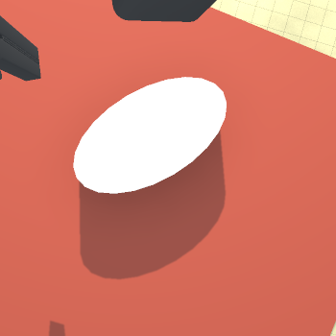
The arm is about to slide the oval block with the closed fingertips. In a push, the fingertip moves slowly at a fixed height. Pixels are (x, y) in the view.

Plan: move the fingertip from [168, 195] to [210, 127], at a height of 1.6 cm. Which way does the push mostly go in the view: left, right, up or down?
up

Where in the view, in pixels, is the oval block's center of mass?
[149, 137]

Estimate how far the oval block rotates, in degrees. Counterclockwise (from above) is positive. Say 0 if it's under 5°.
18
